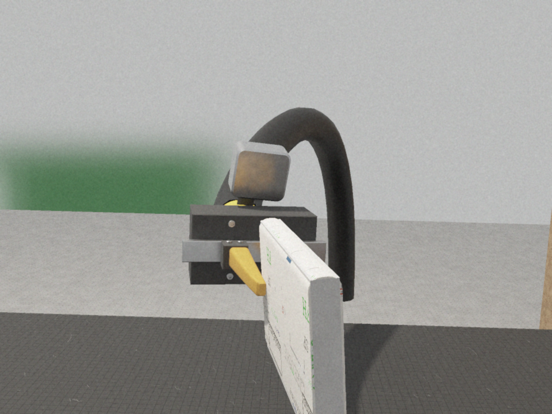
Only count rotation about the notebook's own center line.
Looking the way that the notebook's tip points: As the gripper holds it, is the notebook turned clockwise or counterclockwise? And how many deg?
Clockwise, 5°

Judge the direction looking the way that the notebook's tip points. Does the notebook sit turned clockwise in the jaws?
Yes

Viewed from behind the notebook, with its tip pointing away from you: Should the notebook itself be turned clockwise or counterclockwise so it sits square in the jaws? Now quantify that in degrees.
Counterclockwise, 5°

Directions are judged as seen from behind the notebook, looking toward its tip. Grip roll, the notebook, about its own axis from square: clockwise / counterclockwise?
Clockwise
